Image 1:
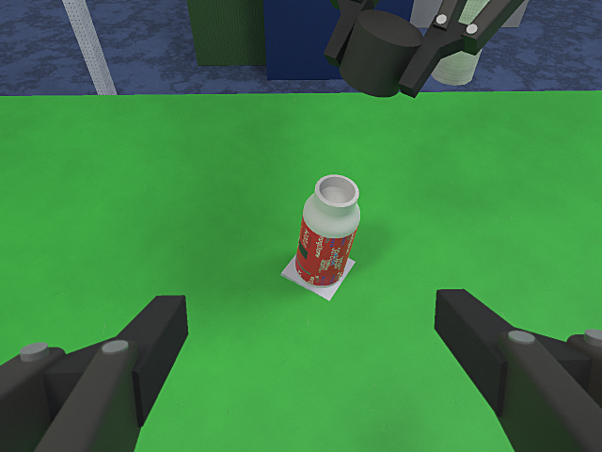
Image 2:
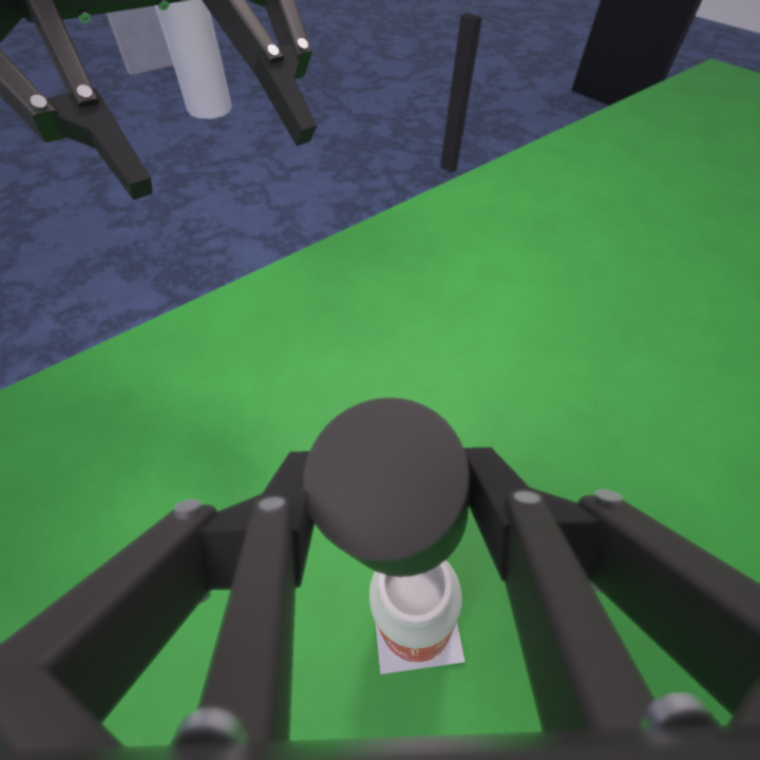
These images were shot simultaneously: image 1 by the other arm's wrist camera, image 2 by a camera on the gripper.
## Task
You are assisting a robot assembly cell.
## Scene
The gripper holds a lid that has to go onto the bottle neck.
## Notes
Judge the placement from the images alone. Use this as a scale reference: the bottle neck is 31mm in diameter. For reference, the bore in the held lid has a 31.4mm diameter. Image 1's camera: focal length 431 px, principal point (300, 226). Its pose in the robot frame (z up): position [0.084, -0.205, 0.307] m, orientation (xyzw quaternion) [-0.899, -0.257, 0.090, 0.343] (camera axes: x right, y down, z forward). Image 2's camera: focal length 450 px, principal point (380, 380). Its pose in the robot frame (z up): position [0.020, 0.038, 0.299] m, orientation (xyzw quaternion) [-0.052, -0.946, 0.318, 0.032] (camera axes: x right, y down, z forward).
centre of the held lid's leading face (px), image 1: (369, 78)
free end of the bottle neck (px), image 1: (337, 189)
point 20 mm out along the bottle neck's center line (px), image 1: (342, 168)
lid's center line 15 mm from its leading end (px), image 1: (380, 52)
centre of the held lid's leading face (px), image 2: (401, 505)
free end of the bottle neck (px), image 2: (414, 581)
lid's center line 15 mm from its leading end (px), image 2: (392, 489)
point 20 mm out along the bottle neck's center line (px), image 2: (414, 569)
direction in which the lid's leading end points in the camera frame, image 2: [0.17, 0.49, 0.86]
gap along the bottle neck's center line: 88 mm
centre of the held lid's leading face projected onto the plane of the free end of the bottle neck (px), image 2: (407, 584)
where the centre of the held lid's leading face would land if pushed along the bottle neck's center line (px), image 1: (341, 191)
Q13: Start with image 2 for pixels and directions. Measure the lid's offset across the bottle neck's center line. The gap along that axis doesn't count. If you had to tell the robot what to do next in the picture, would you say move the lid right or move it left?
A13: I'd say move it right.
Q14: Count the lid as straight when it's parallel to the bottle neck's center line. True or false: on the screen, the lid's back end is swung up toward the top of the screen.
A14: False
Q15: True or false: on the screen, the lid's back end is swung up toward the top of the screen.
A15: False
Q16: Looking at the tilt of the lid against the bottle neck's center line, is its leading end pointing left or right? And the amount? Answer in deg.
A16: 6 deg right
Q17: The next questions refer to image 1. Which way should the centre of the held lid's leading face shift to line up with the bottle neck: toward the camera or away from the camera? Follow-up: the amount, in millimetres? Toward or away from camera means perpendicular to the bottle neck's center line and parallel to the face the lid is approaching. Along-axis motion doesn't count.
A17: 0 mm
